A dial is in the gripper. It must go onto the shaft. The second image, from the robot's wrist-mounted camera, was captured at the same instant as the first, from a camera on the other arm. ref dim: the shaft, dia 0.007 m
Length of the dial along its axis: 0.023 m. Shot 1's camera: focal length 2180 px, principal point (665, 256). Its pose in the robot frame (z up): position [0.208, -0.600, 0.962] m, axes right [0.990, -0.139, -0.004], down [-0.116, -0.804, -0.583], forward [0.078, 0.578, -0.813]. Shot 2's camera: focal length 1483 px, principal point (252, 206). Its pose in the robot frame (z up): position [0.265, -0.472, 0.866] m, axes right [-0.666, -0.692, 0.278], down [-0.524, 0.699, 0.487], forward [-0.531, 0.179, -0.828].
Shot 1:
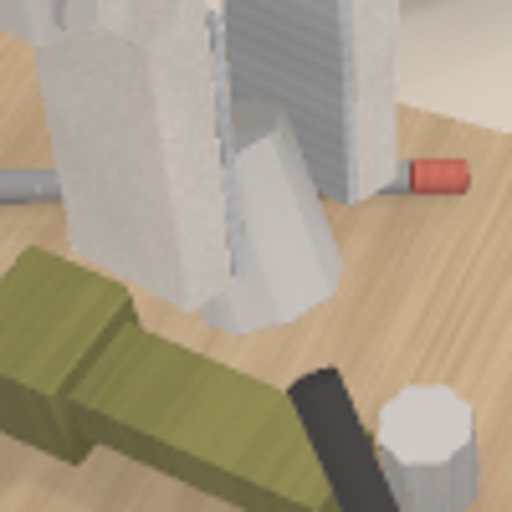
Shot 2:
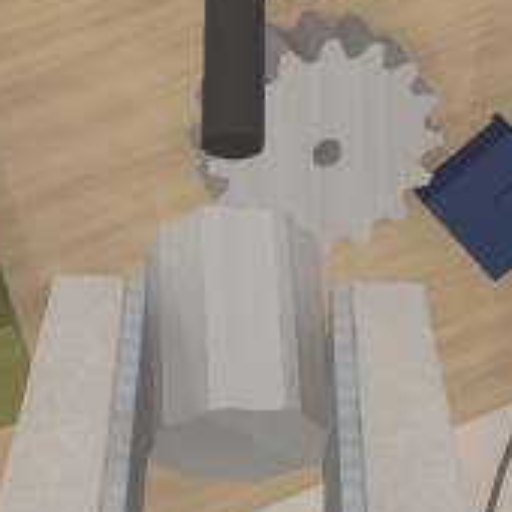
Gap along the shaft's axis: 12.4 mm
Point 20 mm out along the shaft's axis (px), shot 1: (251, 241)
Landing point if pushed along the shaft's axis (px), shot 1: (312, 380)
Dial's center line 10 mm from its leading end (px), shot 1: (247, 227)
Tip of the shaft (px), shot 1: (312, 380)
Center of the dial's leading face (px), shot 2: (230, 248)
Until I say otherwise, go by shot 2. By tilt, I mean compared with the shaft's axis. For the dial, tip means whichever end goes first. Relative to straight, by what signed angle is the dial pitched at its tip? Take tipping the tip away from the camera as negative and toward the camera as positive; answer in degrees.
-8.8°
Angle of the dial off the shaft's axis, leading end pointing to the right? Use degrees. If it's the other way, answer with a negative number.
-3.4
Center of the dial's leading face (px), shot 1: (274, 295)
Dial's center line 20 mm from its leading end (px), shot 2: (239, 419)
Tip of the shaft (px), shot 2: (232, 145)
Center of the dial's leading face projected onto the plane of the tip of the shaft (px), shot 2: (232, 145)
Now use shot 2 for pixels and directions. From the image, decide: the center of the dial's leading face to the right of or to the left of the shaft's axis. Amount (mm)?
0.0 mm
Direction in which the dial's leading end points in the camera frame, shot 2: [-0.05, -0.84, 0.54]
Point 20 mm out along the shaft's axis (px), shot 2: (229, 315)
